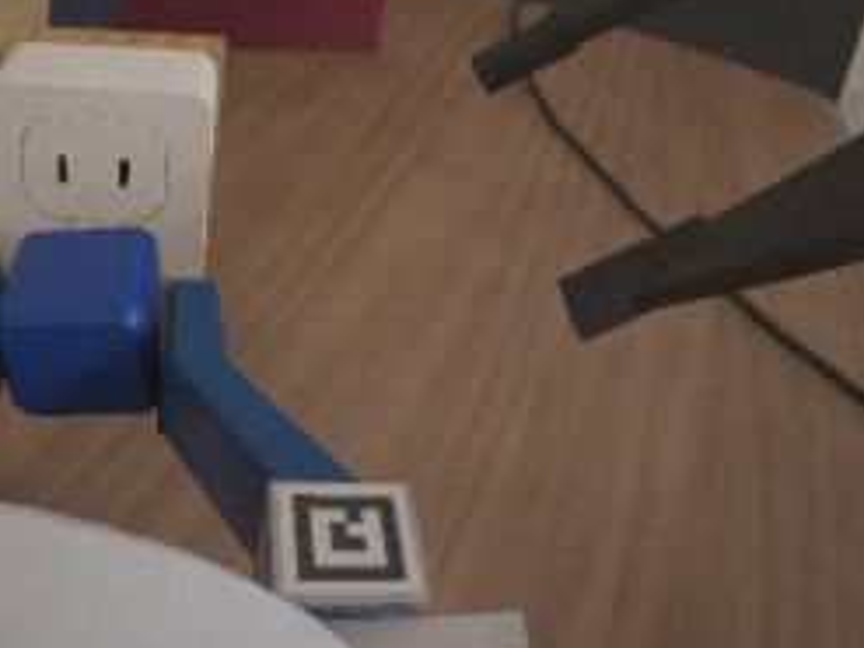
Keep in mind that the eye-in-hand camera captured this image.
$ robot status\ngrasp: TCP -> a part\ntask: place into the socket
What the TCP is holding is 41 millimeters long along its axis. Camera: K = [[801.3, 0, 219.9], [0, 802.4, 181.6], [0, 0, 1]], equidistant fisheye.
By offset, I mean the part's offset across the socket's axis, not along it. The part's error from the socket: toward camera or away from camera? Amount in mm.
Away from camera, 5.5 mm.
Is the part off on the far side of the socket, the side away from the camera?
Yes
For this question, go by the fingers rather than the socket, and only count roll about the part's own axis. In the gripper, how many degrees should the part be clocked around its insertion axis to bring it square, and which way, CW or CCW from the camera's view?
8° CW
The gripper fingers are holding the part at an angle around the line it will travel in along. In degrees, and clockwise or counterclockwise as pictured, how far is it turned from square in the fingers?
8 degrees, counterclockwise
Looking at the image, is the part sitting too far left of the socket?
No
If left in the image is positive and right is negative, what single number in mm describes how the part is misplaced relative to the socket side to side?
-5.4 mm
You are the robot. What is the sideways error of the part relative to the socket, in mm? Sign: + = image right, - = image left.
+5.4 mm
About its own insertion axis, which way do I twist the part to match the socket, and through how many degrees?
Clockwise, through 8 degrees.
